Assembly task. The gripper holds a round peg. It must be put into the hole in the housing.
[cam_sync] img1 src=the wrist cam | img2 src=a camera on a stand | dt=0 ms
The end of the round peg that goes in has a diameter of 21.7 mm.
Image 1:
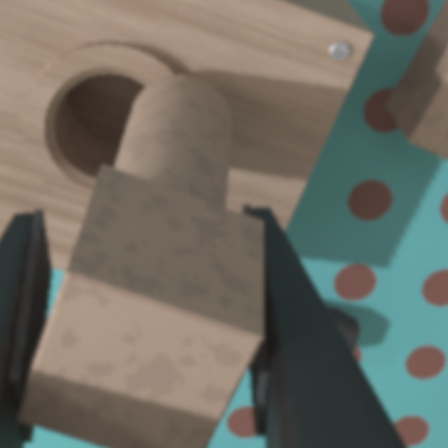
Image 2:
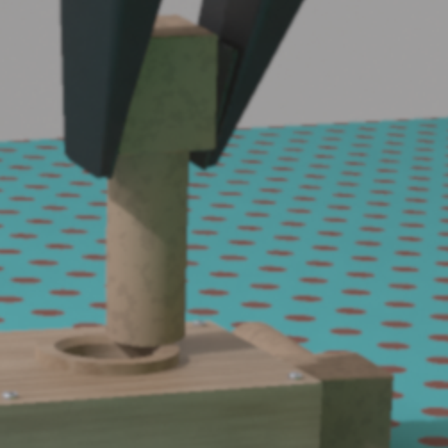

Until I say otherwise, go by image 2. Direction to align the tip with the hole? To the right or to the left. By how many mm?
Left, 9.9 mm
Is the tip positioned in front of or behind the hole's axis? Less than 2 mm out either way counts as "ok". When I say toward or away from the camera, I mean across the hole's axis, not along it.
Behind
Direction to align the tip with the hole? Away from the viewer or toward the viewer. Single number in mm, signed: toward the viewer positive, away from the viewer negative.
12.0
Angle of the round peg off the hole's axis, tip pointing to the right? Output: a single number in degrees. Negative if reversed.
1
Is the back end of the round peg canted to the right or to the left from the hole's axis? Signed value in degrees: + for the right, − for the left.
-1
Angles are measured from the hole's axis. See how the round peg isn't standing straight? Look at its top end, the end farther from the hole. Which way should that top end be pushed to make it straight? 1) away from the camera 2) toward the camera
1
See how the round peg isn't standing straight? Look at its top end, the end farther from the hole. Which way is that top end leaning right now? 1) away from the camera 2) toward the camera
2
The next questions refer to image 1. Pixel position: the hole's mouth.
x=110, y=131
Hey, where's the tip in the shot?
x=181, y=123
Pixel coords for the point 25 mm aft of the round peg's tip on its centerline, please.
x=171, y=175
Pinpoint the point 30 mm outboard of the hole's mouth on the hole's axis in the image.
x=100, y=187
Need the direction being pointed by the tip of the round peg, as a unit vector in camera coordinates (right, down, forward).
[0.07, -0.51, 0.86]
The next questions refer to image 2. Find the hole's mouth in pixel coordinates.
x=108, y=346
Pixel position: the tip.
x=145, y=333
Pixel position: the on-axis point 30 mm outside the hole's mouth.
x=111, y=238
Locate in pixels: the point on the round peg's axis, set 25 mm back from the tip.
x=147, y=247
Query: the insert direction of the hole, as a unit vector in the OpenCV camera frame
[-0.08, 0.97, 0.22]
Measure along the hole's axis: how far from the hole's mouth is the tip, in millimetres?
1.3 mm
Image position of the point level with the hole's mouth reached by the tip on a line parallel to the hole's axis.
x=145, y=338
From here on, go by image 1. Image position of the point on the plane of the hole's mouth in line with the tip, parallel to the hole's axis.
x=181, y=120
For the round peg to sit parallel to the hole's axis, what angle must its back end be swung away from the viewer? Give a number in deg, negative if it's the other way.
-4
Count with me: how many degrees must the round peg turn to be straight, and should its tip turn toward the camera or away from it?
4 degrees, away from the camera.
